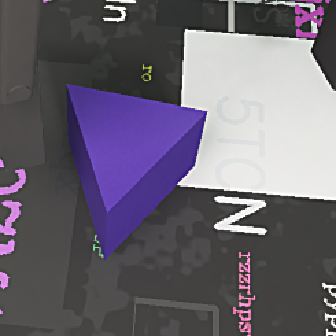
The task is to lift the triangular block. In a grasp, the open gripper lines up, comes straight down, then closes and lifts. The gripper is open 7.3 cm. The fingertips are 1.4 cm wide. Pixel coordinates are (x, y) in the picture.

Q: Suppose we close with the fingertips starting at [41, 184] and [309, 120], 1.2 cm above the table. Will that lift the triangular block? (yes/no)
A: yes
